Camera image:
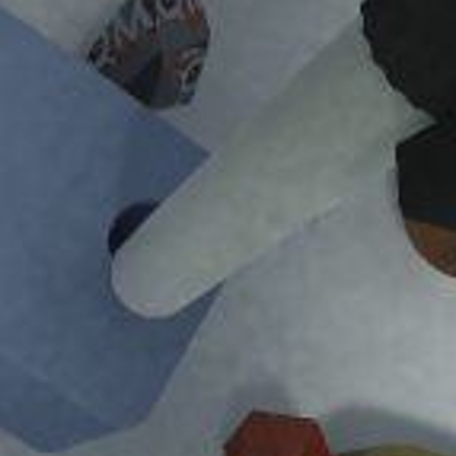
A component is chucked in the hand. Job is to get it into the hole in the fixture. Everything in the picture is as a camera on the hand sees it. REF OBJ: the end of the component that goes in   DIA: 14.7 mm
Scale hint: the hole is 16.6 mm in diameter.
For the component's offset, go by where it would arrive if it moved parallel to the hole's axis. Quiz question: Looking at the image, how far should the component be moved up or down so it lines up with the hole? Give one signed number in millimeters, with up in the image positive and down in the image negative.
+6.9 mm
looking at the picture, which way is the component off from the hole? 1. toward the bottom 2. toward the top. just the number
1
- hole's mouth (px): (155, 245)
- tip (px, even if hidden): (150, 277)
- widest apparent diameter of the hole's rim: 94 px
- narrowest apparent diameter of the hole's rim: 83 px
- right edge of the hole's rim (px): (198, 251)
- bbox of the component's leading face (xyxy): [113, 240, 187, 314]
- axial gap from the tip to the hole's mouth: 3.2 mm
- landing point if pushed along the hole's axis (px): (143, 282)
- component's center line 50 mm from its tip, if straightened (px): (304, 182)
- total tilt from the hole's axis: 4°
